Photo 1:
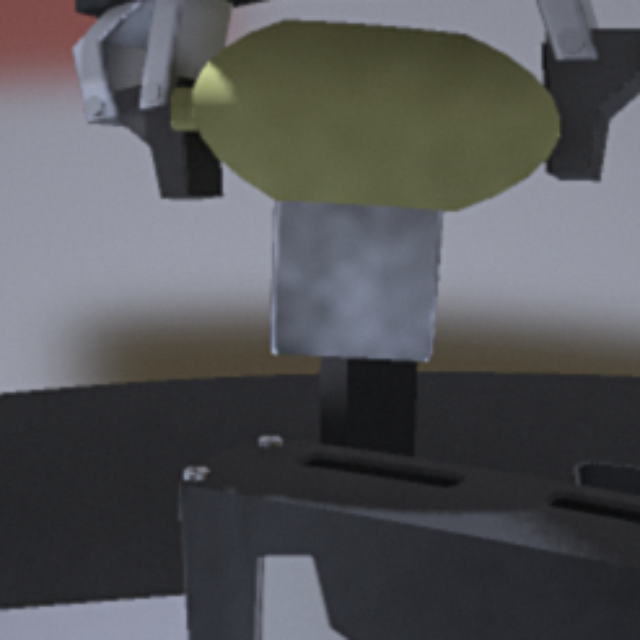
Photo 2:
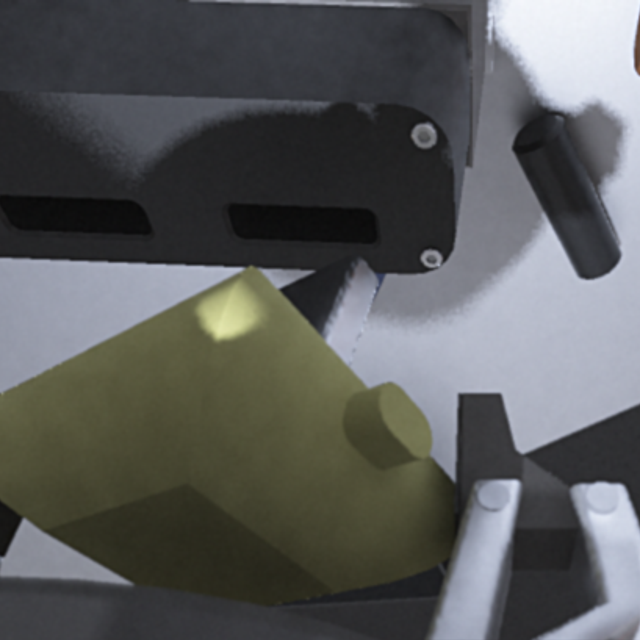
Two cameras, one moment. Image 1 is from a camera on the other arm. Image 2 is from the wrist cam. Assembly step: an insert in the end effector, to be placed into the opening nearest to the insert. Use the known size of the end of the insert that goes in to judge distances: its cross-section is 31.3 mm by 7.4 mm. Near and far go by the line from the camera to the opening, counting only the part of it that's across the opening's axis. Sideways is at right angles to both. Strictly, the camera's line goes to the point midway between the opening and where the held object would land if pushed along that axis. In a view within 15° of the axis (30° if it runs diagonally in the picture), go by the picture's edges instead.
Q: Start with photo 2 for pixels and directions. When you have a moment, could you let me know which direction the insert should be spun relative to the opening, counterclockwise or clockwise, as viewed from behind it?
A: Clockwise
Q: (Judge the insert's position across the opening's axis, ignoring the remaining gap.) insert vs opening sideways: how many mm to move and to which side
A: 6 mm, left
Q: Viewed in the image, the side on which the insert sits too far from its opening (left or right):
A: Right
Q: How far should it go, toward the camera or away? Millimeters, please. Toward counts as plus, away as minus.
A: -3 mm
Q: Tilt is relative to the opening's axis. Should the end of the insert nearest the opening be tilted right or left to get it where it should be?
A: left
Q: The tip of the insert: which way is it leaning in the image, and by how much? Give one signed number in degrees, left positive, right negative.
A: -3.4°
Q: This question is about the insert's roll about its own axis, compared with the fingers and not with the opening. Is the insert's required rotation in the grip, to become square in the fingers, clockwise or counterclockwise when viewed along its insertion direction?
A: Clockwise
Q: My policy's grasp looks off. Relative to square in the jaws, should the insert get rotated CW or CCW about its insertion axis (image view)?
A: CW
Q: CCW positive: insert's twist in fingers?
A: +30.0°
